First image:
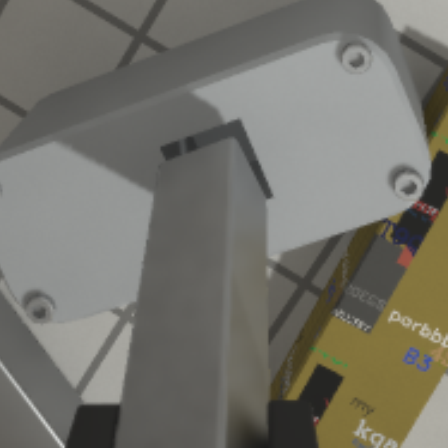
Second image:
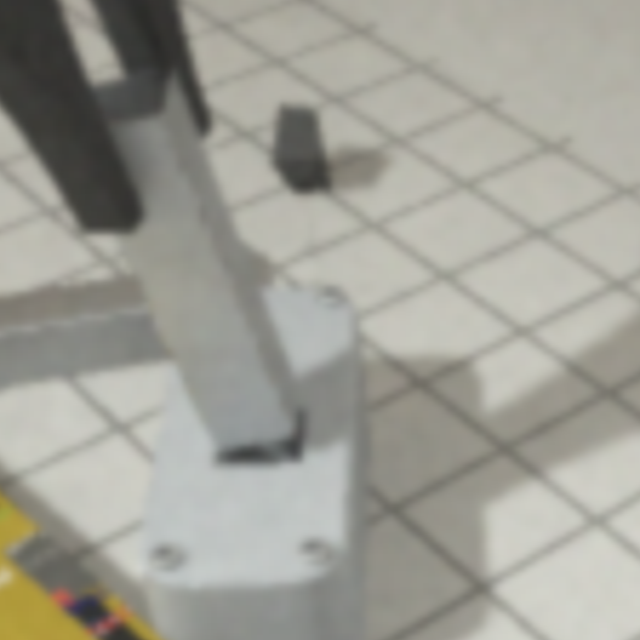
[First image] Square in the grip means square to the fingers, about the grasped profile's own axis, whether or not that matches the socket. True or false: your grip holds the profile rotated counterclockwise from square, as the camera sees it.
True
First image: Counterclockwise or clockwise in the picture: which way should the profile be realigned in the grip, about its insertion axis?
clockwise
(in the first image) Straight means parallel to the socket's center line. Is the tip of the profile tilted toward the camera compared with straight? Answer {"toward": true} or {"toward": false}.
{"toward": true}
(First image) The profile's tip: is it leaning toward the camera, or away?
toward
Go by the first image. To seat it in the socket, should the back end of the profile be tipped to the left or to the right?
left
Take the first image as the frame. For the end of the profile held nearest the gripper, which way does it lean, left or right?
right
